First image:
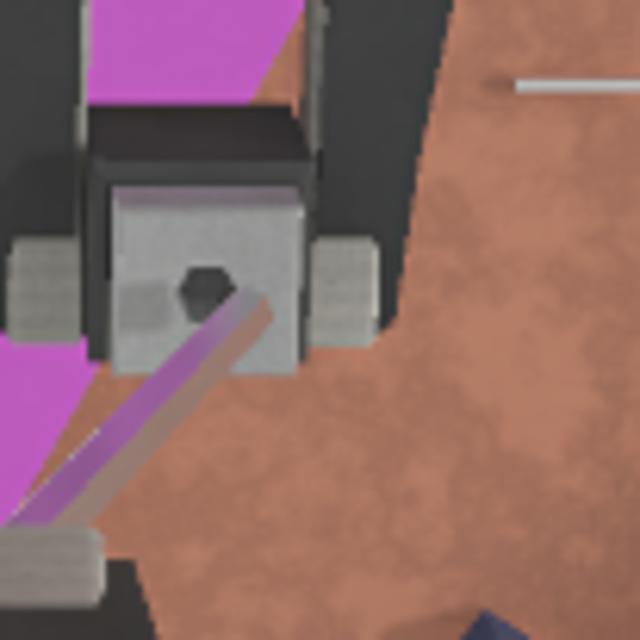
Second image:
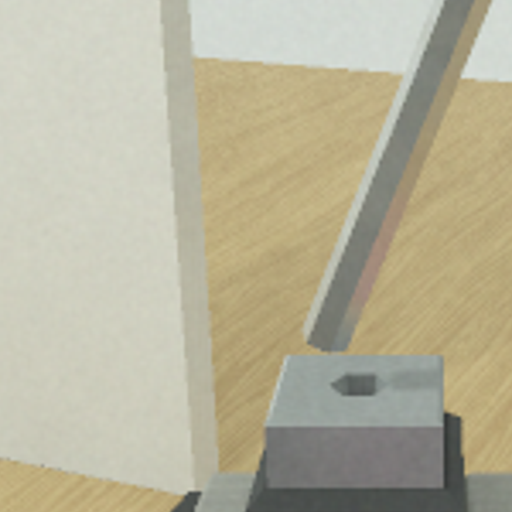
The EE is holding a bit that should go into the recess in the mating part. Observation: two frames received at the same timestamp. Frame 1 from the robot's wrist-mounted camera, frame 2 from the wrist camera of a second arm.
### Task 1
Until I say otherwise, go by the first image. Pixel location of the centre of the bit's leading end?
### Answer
(249,311)

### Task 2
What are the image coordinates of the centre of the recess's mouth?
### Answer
(206,294)

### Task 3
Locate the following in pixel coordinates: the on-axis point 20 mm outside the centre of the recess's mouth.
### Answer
(230,407)

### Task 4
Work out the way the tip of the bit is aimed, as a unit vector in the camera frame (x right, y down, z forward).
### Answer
[0.36, -0.26, 0.89]

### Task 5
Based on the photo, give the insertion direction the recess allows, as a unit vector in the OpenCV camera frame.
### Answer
[-0.02, -0.28, 0.96]

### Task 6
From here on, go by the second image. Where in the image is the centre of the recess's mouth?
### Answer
(359,384)

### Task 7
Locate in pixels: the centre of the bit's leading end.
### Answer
(323,343)

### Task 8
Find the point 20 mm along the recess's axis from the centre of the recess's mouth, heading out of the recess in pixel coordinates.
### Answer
(351,120)

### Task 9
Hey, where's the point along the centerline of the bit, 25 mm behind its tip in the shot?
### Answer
(453,23)

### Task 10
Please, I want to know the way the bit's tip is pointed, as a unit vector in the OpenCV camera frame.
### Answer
[-0.38, 0.86, 0.34]

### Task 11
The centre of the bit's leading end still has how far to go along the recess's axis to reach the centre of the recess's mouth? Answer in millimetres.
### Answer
3 mm

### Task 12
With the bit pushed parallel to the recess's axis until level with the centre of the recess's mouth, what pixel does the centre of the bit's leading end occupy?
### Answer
(324,385)

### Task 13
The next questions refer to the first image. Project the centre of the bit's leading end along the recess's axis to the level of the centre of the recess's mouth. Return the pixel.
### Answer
(245,293)

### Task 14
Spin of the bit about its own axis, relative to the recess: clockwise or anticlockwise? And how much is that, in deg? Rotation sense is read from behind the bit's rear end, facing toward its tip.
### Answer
Unclear from this view: probably between 33.0 deg clockwise and 4.0 deg clockwise. I'd look again from closer, or from another side.

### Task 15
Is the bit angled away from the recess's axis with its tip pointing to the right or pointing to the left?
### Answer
right

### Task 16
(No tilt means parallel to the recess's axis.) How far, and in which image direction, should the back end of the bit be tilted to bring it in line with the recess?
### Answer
21.7° to the right

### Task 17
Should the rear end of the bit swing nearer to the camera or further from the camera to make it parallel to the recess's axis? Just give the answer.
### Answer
further

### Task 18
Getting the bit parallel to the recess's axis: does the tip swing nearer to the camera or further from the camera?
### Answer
nearer
